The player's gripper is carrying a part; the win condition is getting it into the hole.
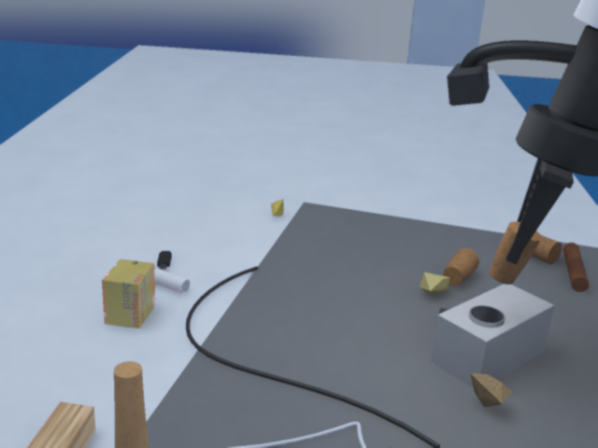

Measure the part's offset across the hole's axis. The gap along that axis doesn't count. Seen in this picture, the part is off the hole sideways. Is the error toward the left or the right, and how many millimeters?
Toward the right, 5.7 mm

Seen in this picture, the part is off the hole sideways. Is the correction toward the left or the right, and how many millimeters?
Toward the left, 5.7 mm

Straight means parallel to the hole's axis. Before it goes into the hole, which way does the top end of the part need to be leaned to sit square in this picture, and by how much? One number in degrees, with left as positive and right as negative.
15°

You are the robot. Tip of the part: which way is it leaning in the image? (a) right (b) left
b
